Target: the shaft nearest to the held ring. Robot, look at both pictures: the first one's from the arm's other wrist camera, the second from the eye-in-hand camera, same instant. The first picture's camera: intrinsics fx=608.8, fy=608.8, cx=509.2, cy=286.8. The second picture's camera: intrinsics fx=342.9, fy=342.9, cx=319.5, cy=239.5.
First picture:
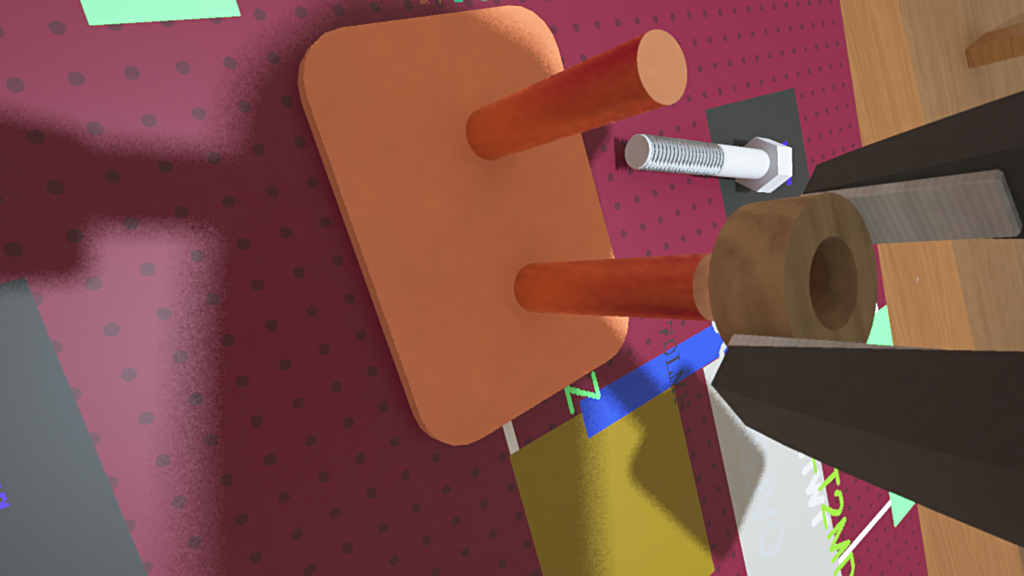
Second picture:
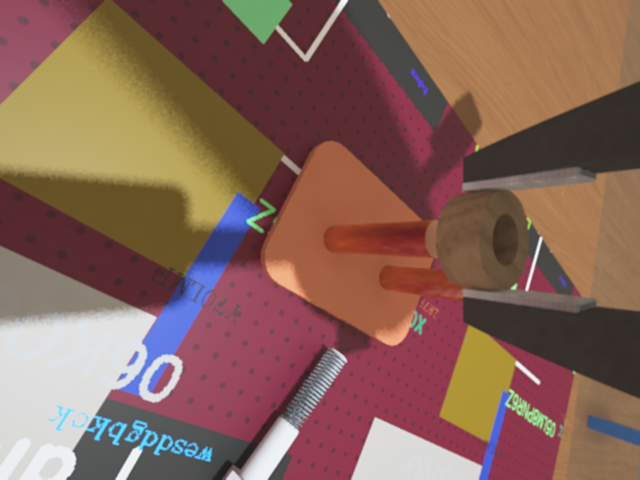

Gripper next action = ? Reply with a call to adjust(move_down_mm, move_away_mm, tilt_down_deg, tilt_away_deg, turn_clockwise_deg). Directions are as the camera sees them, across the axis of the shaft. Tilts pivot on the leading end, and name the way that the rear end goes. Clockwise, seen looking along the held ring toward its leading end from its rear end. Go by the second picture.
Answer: adjust(-0.3, -0.3, 0, 0, 0)
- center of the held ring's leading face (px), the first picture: x=758, y=284
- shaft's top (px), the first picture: x=714, y=287
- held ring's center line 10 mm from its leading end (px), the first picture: x=817, y=283
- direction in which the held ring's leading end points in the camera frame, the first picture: [-0.57, 0.01, 0.82]
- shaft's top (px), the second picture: x=437, y=239
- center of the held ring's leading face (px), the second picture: x=463, y=239
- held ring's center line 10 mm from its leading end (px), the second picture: x=496, y=239
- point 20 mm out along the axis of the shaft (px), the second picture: x=500, y=238
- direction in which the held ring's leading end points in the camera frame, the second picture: [-0.59, 0.00, 0.81]
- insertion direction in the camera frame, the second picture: [-0.58, 0.00, 0.81]
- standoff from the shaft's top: 8.7 mm
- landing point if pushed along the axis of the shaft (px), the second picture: x=438, y=239
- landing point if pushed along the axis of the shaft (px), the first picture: x=714, y=284
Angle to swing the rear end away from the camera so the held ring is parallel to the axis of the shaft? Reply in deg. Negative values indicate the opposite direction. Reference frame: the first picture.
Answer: 0
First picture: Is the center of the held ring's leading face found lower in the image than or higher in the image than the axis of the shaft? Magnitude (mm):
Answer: higher, 0.4 mm
